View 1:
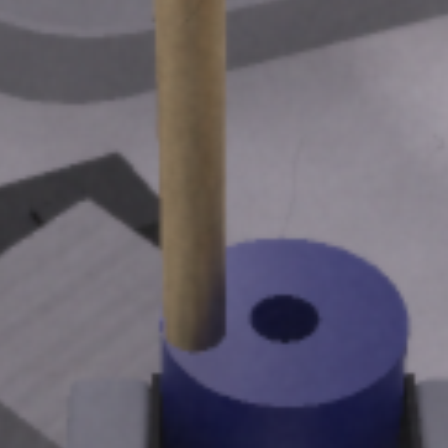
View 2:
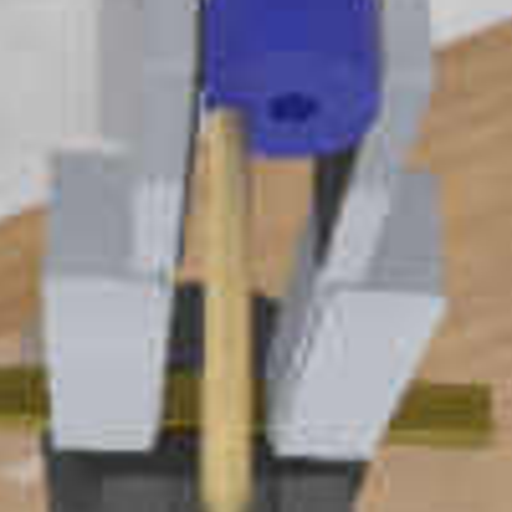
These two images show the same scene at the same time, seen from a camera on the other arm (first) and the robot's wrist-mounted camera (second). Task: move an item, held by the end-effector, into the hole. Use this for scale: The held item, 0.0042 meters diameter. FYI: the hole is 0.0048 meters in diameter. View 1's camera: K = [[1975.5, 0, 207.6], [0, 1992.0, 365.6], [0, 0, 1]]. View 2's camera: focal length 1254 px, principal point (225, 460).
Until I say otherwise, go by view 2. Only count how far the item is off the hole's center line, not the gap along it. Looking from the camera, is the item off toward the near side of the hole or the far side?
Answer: Far side
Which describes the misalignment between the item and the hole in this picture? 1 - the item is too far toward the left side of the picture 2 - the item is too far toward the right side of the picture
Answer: 1
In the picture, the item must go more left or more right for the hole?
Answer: More right
